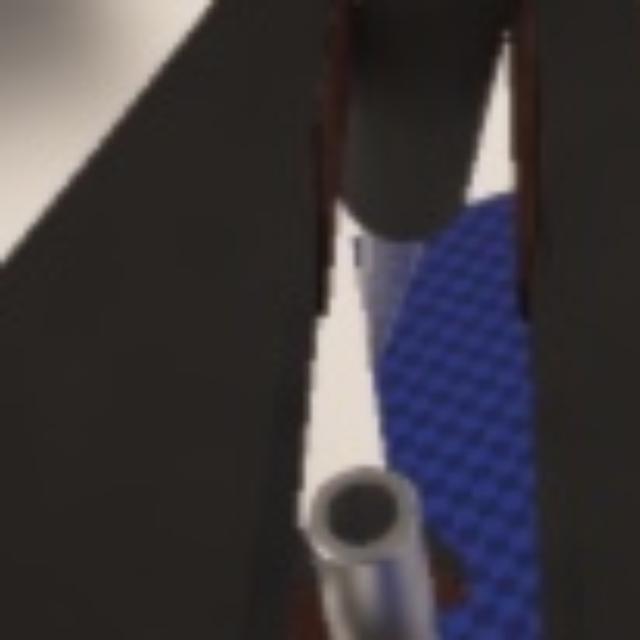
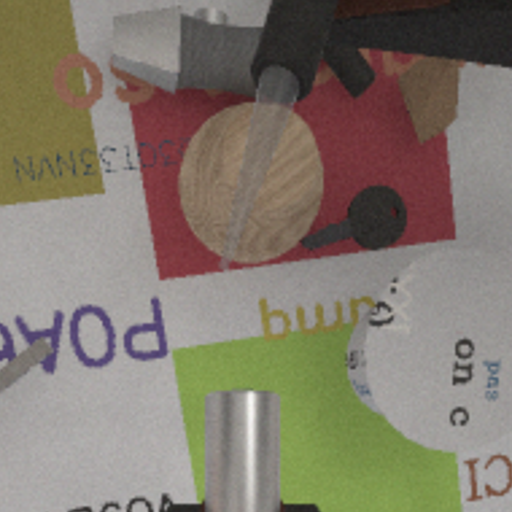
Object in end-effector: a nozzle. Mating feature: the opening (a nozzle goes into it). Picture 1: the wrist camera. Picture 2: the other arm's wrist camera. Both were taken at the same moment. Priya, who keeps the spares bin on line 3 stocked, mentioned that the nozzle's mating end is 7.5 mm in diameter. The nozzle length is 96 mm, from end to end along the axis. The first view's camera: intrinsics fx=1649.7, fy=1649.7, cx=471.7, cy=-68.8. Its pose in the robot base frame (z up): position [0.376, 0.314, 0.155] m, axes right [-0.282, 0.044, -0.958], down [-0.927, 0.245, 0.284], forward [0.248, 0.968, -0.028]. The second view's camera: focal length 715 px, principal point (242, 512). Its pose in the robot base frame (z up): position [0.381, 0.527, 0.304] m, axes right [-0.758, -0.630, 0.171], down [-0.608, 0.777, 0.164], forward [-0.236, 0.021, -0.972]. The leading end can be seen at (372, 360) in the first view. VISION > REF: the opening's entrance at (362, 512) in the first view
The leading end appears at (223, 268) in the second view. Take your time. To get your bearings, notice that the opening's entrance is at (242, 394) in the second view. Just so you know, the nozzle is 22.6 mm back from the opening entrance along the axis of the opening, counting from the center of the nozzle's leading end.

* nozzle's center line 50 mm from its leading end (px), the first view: (413, 120)
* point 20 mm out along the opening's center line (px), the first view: (340, 403)
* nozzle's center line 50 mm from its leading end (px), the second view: (296, 29)
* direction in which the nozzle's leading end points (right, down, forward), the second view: [-0.27, 0.95, -0.16]
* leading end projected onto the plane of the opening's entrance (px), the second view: (223, 397)
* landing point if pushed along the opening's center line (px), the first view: (393, 485)
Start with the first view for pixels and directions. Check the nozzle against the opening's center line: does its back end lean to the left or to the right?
right
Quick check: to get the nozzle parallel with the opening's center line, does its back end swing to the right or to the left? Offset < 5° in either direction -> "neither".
left
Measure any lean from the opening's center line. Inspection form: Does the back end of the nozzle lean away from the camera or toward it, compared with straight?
The back end leans 18° toward the camera.
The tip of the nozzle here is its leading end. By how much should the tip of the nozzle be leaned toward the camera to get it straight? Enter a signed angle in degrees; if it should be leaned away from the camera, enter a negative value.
18°
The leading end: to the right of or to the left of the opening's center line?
right
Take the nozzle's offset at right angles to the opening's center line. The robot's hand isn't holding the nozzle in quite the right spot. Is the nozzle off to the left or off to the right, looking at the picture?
It's off to the right.
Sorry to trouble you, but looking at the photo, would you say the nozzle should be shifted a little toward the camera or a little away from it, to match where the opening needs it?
toward
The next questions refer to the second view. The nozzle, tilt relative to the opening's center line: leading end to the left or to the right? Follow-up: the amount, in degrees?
left, 16°
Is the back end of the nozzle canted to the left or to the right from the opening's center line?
right
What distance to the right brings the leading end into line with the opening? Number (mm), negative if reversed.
3.3
